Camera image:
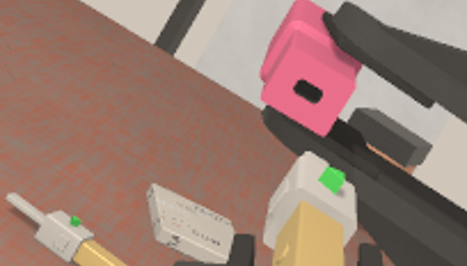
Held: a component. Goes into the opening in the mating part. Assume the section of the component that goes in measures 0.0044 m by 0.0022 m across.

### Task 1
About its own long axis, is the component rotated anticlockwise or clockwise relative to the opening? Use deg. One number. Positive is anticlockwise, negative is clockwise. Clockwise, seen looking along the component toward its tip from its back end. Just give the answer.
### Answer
-2
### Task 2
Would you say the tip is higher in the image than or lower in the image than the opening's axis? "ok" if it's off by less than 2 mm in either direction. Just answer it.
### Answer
Lower
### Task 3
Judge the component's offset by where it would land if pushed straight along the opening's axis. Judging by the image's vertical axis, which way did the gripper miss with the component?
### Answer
Down
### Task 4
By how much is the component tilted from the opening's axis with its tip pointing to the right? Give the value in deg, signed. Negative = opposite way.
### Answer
0
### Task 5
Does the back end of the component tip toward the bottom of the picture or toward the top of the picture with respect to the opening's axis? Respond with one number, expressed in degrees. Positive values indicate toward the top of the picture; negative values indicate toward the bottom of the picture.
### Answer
0
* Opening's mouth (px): (308, 91)
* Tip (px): (314, 161)
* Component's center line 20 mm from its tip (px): (311, 207)
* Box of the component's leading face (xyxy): [299, 148, 330, 174]
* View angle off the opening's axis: 14°
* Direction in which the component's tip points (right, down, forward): [0.06, -0.18, 0.98]
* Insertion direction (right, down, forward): [0.06, -0.18, 0.98]
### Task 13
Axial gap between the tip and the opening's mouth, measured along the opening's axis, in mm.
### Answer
Can't tell exactly when looking along the axis: roughly 10 to 29 mm. A side view would help.
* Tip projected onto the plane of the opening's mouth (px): (317, 123)
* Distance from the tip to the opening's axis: 6.0 mm
